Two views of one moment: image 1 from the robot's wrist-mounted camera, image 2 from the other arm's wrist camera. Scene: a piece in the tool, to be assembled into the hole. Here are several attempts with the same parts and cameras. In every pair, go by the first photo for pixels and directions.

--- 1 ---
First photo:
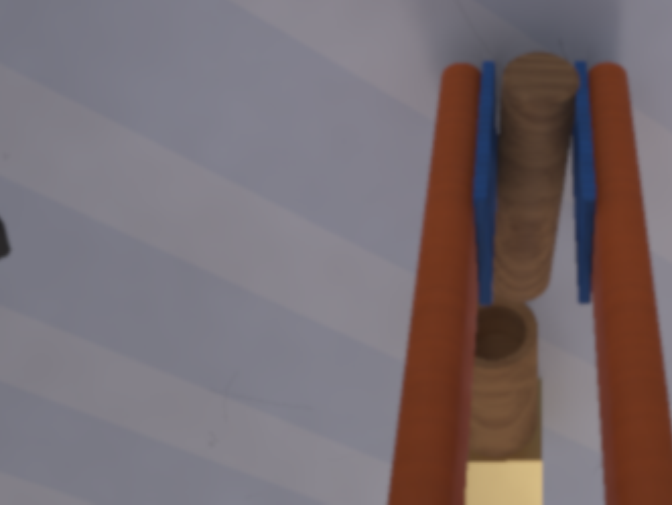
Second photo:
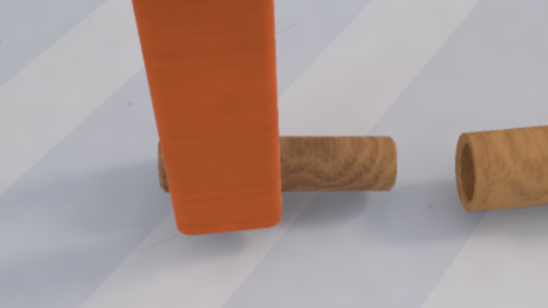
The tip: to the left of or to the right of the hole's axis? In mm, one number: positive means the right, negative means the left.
4.5

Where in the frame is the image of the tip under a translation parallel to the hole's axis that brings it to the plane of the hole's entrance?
(519, 328)

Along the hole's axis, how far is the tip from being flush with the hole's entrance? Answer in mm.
13.9 mm

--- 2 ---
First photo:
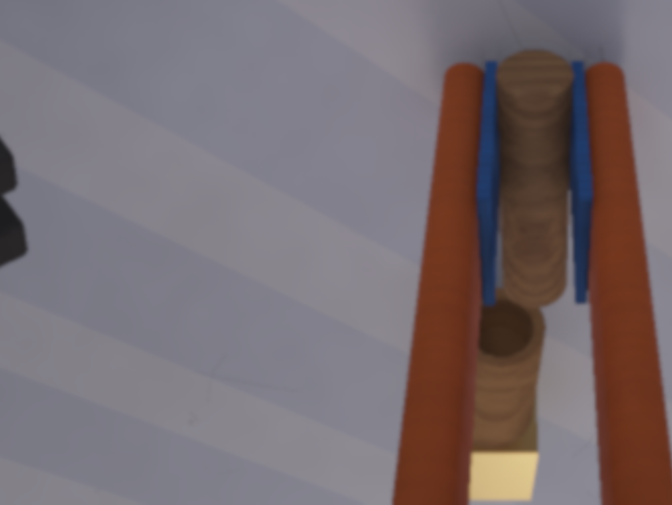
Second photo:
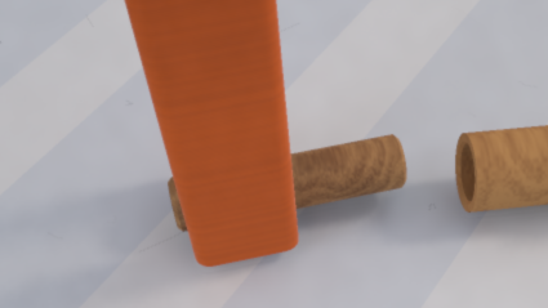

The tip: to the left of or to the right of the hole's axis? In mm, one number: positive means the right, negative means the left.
4.9

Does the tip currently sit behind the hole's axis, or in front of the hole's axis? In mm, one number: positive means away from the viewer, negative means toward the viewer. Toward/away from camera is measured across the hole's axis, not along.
0.5

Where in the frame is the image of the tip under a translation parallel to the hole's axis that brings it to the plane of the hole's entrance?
(529, 326)

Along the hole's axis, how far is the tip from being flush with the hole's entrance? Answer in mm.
12.4 mm

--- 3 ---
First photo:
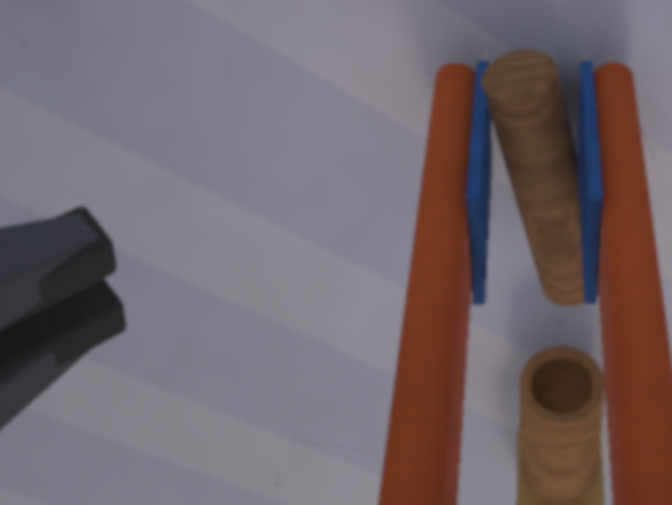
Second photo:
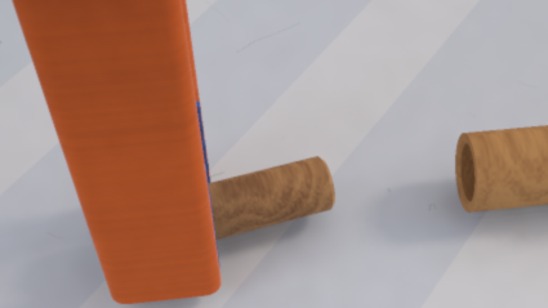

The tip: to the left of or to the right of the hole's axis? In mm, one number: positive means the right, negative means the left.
1.5

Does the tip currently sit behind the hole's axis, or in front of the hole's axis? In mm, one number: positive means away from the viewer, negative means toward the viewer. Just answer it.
0.6

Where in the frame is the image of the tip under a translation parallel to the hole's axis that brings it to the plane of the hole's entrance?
(570, 380)

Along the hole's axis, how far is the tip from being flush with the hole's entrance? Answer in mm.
27.8 mm

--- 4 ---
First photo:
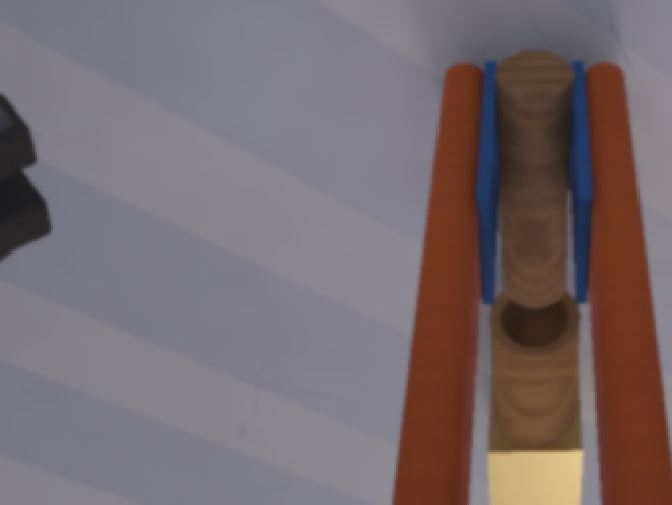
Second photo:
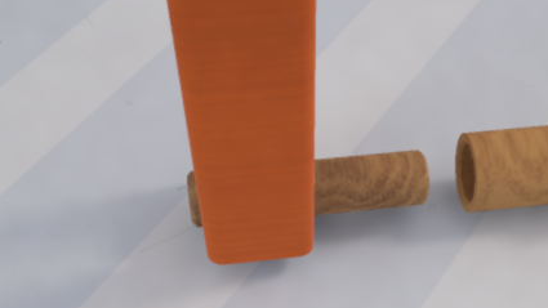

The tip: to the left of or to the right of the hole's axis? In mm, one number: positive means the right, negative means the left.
0.0

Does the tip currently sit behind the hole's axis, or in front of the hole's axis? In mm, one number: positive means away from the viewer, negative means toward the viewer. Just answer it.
0.0

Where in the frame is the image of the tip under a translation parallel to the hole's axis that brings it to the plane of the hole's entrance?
(534, 316)

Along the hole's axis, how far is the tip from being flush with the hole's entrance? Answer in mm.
8.6 mm

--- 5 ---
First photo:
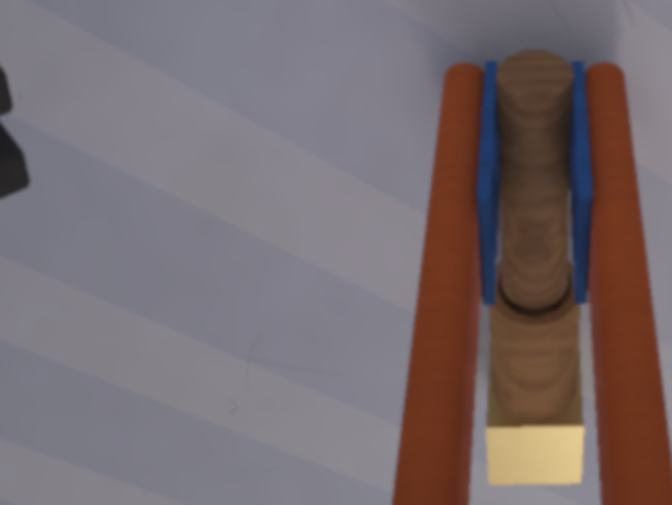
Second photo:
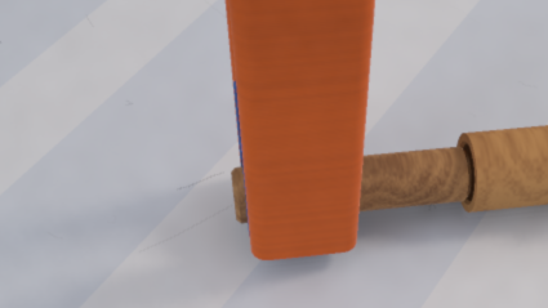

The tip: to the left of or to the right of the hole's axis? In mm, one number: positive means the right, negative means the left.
0.0

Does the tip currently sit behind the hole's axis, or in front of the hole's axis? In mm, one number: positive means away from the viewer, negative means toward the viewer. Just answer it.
0.2

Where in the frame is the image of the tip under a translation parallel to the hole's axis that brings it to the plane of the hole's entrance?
(534, 284)

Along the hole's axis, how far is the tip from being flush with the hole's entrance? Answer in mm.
0.2 mm
